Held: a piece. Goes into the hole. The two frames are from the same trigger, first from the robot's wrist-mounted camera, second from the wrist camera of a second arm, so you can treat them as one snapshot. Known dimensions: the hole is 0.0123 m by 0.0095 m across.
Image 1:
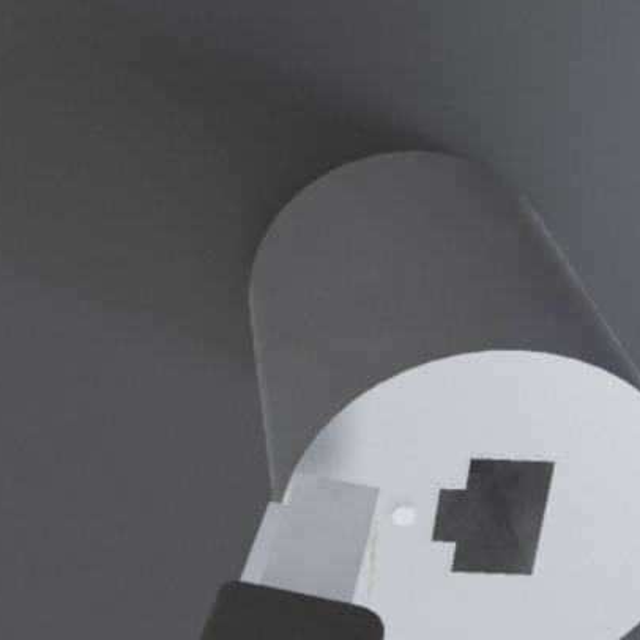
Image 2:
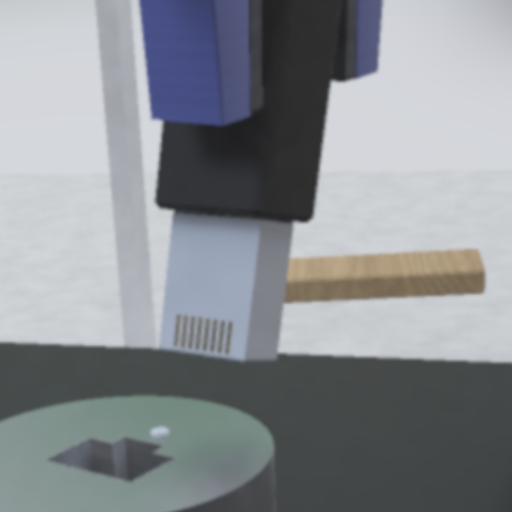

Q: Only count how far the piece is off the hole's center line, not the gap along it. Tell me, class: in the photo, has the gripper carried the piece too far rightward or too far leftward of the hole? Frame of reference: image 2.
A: It has carried it too far rightward.
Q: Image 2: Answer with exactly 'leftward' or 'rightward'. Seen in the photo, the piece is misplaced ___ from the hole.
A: rightward
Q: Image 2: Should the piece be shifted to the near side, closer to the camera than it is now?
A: Yes
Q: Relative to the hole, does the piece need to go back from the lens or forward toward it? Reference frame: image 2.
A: Forward toward the lens, 10.0 mm.
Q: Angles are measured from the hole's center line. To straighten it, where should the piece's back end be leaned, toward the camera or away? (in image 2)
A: It should be leaned toward the camera.
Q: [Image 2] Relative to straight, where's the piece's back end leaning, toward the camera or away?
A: It's leaning away from the camera.
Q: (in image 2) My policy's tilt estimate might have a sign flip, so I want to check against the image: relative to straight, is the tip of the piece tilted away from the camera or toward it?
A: The tip is tilted toward the camera.
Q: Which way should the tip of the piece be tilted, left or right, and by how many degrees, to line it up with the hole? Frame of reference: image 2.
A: Right, 10 degrees
